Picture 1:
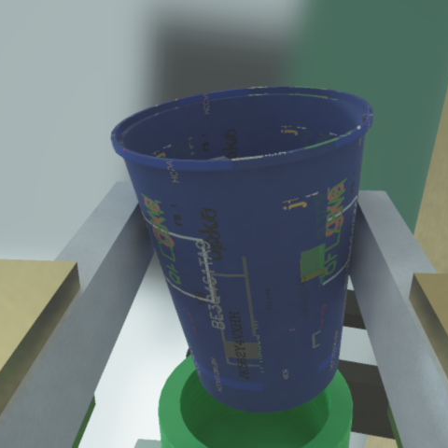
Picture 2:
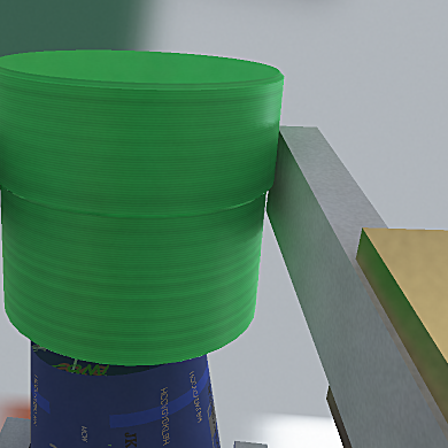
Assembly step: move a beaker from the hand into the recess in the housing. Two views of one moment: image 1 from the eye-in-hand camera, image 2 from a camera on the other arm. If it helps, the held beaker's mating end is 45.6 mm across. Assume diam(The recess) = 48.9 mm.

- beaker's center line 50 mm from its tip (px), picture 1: (252, 219)
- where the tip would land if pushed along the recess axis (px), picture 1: (267, 385)
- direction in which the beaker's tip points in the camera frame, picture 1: [0.08, 0.88, 0.46]
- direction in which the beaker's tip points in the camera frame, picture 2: [-0.05, -0.97, -0.24]
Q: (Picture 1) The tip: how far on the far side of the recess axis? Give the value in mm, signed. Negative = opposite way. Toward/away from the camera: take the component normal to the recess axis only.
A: +4.4
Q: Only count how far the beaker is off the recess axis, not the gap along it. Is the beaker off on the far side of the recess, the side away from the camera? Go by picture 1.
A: Yes
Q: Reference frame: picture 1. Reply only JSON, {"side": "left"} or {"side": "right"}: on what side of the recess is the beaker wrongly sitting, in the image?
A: {"side": "right"}
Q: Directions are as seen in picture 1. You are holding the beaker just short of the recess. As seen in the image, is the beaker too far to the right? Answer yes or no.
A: Yes
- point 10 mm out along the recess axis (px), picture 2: (129, 329)
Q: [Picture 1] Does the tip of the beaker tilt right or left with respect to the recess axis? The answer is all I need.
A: right
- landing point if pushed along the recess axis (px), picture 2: (117, 285)
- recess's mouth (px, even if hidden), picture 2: (130, 294)
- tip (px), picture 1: (267, 356)
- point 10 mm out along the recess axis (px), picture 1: (255, 371)
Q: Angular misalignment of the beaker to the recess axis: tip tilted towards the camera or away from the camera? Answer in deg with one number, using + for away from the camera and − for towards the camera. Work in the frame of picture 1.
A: +2
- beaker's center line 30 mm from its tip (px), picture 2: (124, 425)
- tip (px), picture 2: (117, 328)
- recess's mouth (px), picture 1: (255, 395)
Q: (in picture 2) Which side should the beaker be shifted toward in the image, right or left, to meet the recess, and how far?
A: Right, 3.4 mm
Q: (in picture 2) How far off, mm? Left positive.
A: 3.4 mm
